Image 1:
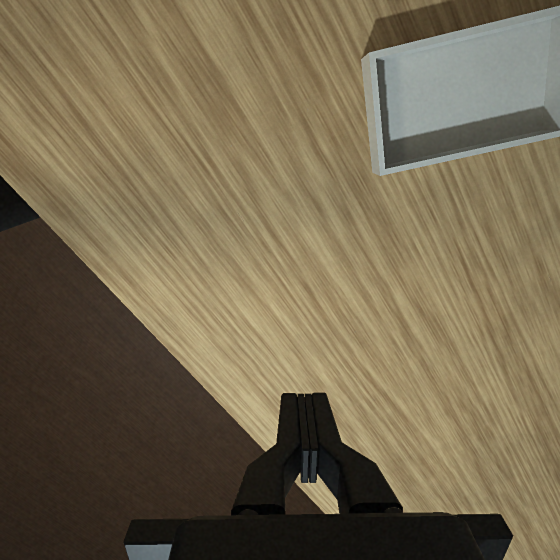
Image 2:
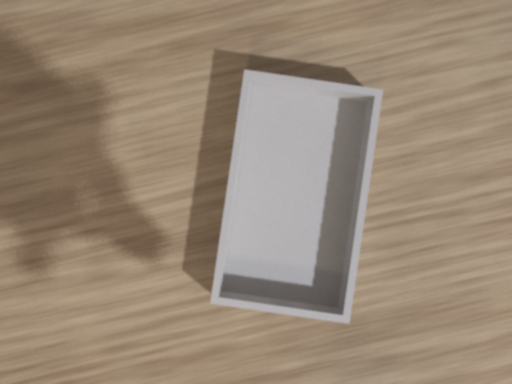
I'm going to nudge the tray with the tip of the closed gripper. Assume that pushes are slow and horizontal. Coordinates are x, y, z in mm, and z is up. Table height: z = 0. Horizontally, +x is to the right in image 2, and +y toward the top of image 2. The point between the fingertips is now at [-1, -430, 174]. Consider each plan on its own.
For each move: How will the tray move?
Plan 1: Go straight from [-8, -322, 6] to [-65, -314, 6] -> It slides, and turns clockwise by about 20° (seen from above).
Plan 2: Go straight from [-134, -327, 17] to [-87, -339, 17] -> It slides, and turns counterclockwise by about 25° (seen from above).
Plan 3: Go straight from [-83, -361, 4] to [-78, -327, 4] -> It slides along with almost no turn.
